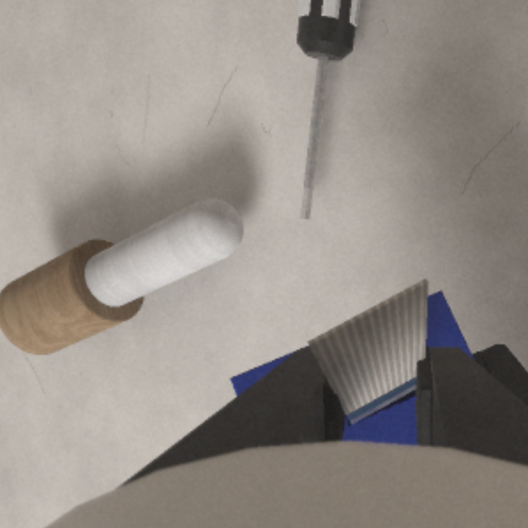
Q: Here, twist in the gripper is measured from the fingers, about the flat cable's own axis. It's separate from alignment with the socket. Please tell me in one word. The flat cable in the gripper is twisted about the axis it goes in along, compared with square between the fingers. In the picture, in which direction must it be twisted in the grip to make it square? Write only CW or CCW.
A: CW

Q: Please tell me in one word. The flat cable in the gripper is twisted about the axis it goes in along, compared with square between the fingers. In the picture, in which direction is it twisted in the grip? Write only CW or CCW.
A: CCW

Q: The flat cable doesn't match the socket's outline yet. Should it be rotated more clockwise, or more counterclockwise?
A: It should be rotated more clockwise.

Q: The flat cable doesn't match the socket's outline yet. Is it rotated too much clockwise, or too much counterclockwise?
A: It's rotated too much counterclockwise.

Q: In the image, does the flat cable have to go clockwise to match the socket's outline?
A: Yes.

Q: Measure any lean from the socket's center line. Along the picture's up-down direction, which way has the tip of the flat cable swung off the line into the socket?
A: Downward

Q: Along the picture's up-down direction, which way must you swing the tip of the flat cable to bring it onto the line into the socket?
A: Upward

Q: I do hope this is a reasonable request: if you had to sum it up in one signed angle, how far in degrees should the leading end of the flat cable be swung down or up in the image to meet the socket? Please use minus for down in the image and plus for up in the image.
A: +5°

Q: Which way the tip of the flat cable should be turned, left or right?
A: It should be turned to the left.
